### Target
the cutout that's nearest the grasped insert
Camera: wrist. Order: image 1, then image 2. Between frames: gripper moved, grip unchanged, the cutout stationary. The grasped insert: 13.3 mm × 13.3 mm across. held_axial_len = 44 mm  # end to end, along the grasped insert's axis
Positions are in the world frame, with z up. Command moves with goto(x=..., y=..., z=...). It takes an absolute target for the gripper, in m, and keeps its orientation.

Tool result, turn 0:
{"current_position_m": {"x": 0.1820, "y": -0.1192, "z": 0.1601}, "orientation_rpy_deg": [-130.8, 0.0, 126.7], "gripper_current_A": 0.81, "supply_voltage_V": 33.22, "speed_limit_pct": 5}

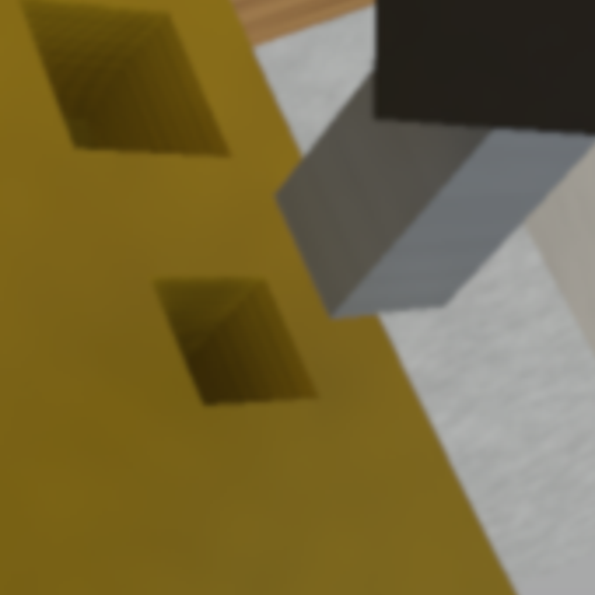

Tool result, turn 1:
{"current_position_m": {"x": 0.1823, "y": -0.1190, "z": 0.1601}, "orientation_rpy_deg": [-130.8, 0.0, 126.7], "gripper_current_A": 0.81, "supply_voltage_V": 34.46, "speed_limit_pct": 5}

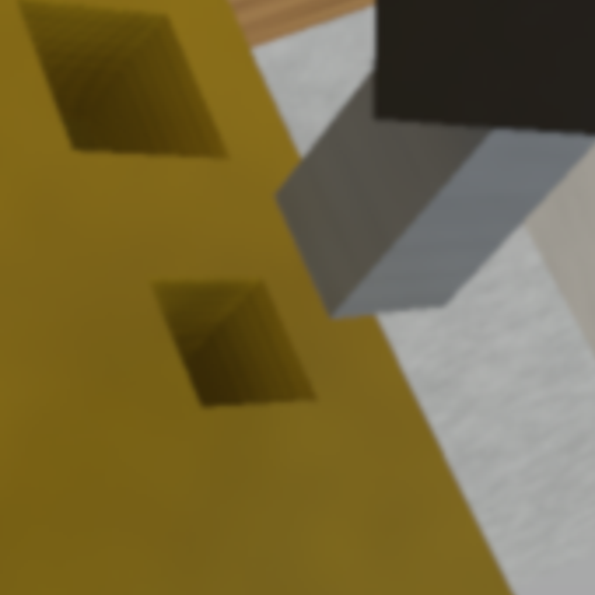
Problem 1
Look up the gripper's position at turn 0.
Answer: {"x": 0.1820, "y": -0.1192, "z": 0.1601}
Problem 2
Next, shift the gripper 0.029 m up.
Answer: goto(x=0.1823, y=-0.1190, z=0.1891)
